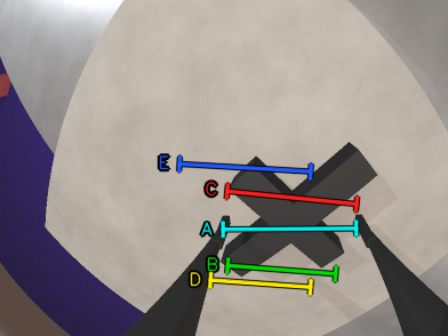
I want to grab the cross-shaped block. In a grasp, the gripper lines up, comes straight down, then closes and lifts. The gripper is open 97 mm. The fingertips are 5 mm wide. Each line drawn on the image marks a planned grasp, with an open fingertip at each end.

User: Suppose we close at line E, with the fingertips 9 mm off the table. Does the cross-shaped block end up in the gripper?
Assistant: No
